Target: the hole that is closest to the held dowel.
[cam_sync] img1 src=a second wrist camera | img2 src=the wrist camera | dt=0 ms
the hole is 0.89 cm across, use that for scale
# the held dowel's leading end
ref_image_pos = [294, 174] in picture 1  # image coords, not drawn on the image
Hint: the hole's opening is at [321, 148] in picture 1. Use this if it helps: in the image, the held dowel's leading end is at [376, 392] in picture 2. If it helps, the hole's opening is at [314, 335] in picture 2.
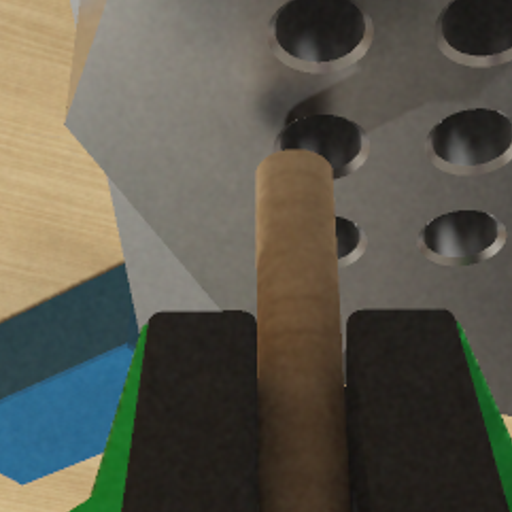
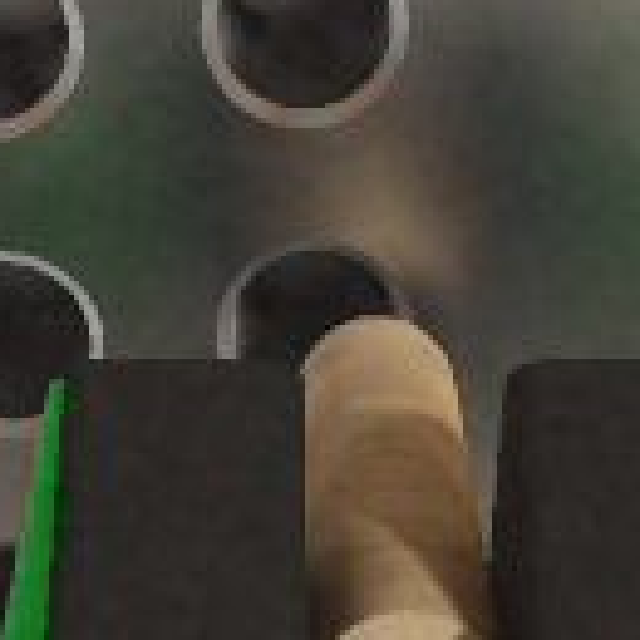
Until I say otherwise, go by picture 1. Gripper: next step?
Swing the held dowel's tail end 3 deg nearer to the camera, pivoting on its tip. Move the held dowel 3.0 mm to the right and 1.5 mm further from the camera. Then guide it straight in.
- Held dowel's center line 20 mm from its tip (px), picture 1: [299, 338]
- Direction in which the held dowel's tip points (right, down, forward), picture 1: [-0.02, -0.80, 0.60]
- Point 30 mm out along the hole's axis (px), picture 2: [322, 569]
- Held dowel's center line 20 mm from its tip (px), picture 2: [389, 528]
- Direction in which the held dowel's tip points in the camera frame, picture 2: [0.01, -0.40, 0.92]
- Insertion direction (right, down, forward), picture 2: [0.01, -0.45, 0.89]
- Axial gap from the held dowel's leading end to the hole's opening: 4.9 mm
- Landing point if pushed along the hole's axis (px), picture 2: [373, 359]
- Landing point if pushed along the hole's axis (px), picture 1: [293, 140]
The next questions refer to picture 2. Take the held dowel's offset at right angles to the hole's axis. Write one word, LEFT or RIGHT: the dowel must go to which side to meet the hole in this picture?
LEFT
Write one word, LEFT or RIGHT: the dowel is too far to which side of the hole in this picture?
RIGHT
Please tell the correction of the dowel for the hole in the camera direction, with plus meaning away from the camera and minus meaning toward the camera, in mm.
-1.6 mm
